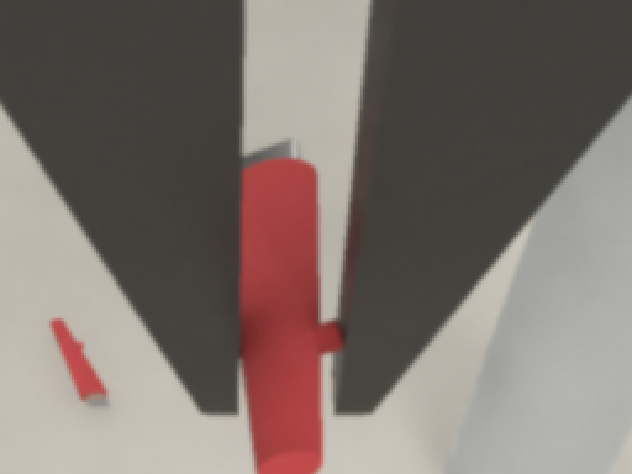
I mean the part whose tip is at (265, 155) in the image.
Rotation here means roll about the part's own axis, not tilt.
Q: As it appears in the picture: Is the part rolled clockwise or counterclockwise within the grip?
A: counterclockwise

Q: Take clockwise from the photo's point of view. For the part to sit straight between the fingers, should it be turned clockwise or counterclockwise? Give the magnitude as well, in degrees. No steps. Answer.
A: 21.3° clockwise

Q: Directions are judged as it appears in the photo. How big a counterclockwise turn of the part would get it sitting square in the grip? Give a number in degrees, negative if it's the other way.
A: -21.3
